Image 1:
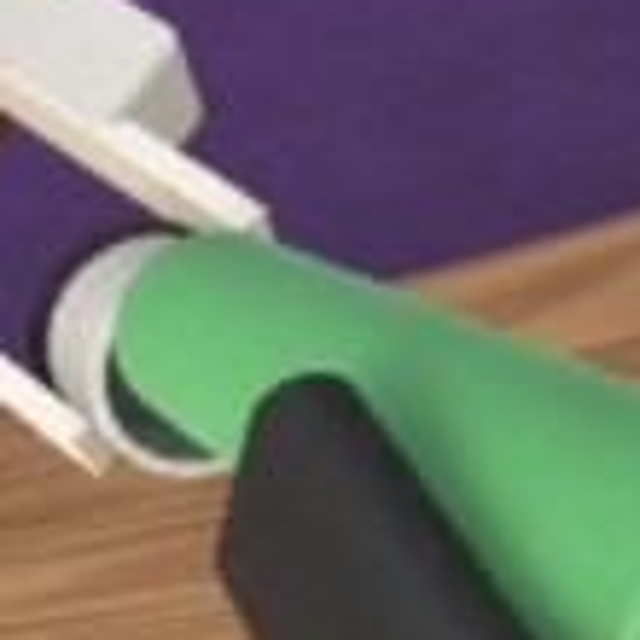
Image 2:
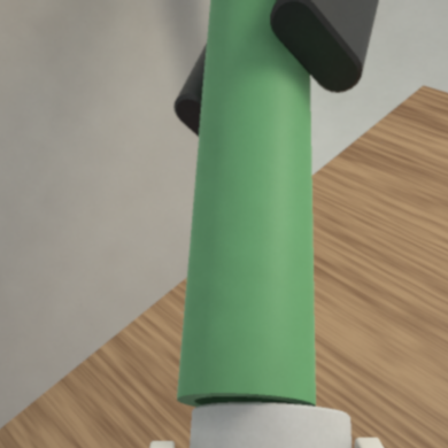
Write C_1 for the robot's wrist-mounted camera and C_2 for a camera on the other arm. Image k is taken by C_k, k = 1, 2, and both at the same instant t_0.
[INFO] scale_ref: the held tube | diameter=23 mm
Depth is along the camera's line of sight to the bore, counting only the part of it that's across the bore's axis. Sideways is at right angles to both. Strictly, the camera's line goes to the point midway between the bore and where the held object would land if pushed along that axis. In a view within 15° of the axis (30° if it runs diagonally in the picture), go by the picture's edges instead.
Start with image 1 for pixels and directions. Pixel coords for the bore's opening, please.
(201, 369)

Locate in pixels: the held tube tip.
(210, 326)

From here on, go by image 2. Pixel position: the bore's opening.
(269, 413)

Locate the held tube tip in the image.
(245, 404)

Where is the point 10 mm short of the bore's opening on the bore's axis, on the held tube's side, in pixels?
(270, 355)

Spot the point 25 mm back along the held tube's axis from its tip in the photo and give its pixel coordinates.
(250, 266)

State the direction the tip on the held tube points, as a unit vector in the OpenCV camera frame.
[-0.06, 0.93, -0.36]

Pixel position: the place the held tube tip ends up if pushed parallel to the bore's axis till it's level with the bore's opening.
(245, 409)

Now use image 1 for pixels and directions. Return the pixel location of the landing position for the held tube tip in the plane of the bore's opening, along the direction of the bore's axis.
(207, 325)

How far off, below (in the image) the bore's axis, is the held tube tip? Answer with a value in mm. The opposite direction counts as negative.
-4.8

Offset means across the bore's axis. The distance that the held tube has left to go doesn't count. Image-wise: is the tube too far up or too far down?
Too far up

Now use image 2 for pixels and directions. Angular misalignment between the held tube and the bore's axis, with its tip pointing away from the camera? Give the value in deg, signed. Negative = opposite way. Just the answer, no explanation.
-1
